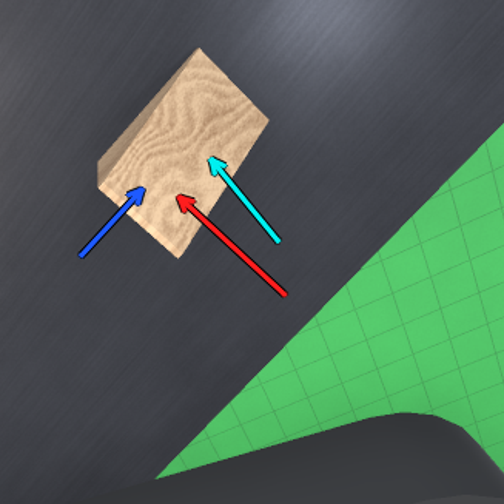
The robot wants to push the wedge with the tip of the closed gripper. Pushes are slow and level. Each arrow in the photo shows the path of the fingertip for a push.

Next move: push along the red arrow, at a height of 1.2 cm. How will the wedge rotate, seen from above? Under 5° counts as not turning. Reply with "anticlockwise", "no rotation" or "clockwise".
clockwise
